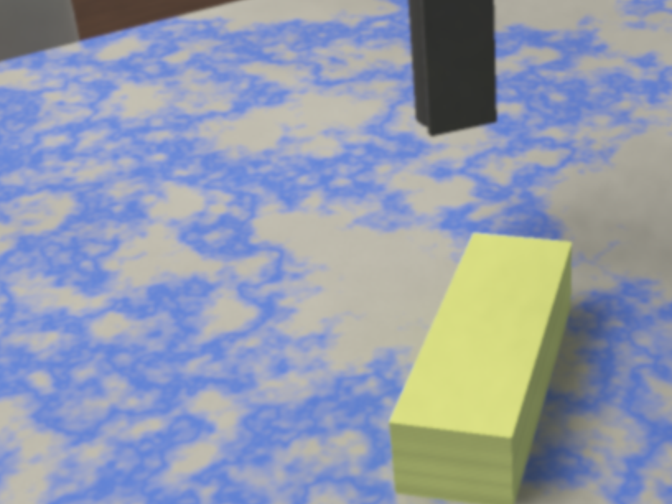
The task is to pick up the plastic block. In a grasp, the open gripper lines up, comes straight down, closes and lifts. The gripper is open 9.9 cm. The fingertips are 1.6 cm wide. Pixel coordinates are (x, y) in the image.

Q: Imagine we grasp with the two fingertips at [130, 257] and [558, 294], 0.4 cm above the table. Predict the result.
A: A finger hits the plastic block on the way in.
